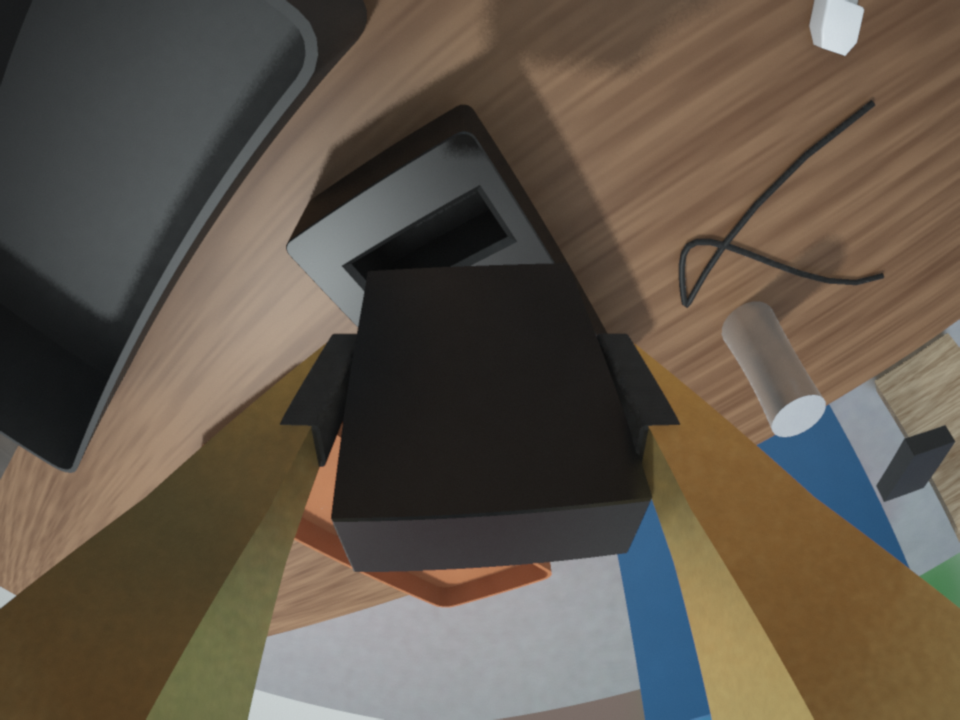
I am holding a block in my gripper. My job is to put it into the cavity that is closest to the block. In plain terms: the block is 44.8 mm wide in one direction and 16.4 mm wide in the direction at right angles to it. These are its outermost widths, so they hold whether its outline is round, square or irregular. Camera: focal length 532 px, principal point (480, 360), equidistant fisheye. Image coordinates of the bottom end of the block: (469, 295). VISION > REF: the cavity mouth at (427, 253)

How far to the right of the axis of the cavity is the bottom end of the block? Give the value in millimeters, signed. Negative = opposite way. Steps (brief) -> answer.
Leading end at (469, 295), cavity at (427, 253)
Gap along the axis ≈ 39.2 mm
Pushed straight in, it lands at (467, 217)
Its miss has a component of 38.4 px right
Scale that way ≈ 3.37 px/mm
Offset = 38.4 / 3.37 = 11.4 mm
Answer: 11.4

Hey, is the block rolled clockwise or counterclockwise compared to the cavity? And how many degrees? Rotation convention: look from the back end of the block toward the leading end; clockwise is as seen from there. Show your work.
Across its leading end, its midline runs from (372, 300) to (564, 292)
Matched to the cavity, that would run from (391, 338) to (554, 250)
So it's rolled about 31° clockwise
Answer: clockwise, 31°

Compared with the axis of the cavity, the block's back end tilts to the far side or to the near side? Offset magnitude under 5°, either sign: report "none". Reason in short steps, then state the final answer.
If it were straight, the block would be seen about 36° from end-on
It's seen about 34° from end-on
Its back end leans 36 - 34 = 2° to the near side, so its leading end points to the far side
Answer: none

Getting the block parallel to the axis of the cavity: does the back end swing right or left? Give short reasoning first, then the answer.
Leading end at (469, 295)
50 mm back along its center line: (486, 472)
If it were straight, that would be at (473, 477)
The difference has a component of 12.4 px right
At about 6.14 px/mm, that's 12.4 / 6.14 = 2.0 mm
Its back end leans asin(2.0 / 50) = 2° that way, so its leading end points left
Answer: left

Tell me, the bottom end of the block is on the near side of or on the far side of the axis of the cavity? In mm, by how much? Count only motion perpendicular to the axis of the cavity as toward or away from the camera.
near side, 12.9 mm

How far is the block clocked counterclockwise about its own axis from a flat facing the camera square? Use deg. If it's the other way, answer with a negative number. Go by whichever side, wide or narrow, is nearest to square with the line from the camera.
-4
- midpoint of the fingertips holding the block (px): (480, 349)
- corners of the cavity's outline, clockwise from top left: (350, 267), (477, 193), (508, 239), (384, 305)
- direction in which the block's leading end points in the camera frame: [-0.07, -0.66, 0.75]
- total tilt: 3°
